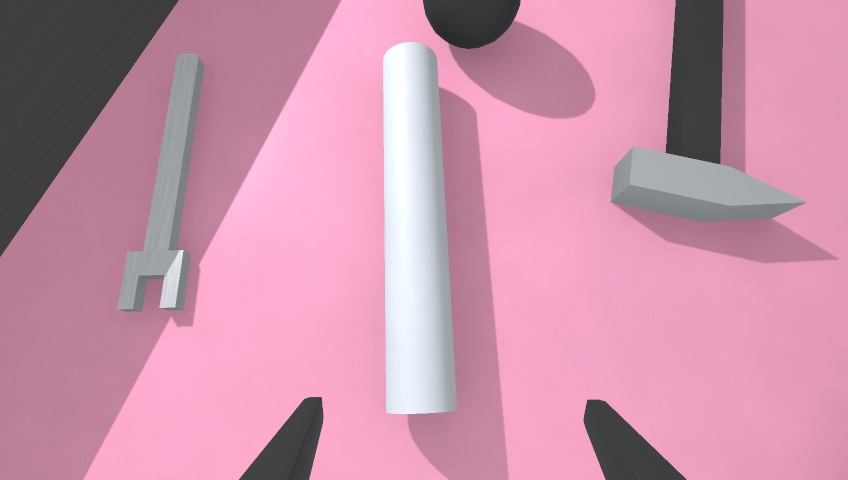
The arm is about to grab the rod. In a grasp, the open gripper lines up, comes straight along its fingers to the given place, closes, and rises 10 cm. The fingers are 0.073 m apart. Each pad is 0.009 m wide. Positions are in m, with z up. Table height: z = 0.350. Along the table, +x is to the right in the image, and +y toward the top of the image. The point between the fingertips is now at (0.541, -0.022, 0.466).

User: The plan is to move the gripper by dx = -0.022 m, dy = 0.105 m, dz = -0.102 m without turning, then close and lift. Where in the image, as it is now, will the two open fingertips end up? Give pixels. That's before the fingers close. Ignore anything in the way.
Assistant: (335, 202) and (461, 204)

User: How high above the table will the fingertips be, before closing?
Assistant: 0.014 m

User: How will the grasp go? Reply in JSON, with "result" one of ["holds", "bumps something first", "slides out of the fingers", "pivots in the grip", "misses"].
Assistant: {"result": "holds"}

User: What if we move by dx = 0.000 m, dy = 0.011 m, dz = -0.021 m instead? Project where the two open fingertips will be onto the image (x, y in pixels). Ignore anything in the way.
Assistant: (338, 367) and (557, 370)

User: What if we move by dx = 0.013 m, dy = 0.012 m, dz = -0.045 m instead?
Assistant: (383, 366) and (572, 368)

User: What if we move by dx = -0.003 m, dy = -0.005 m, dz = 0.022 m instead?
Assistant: (288, 437) and (611, 439)

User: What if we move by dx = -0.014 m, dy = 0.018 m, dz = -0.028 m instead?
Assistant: (304, 348) and (511, 350)

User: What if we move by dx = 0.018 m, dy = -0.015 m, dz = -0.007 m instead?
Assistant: (388, 463) and (646, 465)

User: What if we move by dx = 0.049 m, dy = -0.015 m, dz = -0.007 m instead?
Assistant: (496, 462) and (752, 464)

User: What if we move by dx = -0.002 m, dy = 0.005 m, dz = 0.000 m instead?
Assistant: (316, 387) and (575, 389)

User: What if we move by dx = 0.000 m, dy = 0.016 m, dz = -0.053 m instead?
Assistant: (353, 357) and (532, 358)
